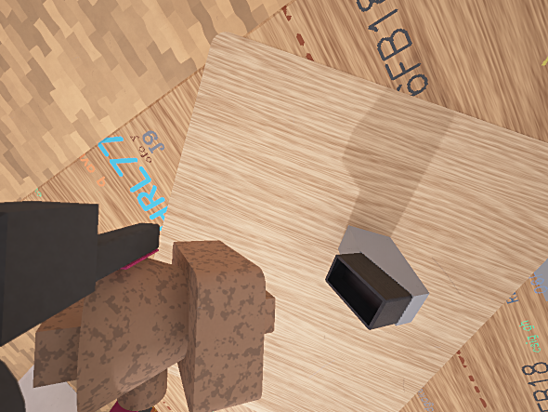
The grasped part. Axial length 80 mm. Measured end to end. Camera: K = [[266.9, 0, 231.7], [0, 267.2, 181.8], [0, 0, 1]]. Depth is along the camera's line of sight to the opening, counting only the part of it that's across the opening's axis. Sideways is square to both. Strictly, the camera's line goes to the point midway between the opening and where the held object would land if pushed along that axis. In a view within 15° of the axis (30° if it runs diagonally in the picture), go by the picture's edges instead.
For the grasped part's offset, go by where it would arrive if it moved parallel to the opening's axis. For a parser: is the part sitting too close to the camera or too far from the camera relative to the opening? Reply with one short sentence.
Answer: It is too close to the camera.

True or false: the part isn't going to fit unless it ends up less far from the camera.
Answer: False

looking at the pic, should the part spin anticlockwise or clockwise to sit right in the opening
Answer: clockwise

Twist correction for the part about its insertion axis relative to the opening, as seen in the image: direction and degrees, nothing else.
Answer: clockwise 24.8°

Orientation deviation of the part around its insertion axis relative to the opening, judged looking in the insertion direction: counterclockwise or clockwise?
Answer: counterclockwise

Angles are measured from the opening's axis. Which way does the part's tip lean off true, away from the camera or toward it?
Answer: Toward

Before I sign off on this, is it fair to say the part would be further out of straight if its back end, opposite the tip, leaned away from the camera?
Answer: Yes

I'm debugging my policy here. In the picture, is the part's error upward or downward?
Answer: Upward

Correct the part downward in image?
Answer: Yes

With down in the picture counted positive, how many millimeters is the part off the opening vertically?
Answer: -1.6 mm
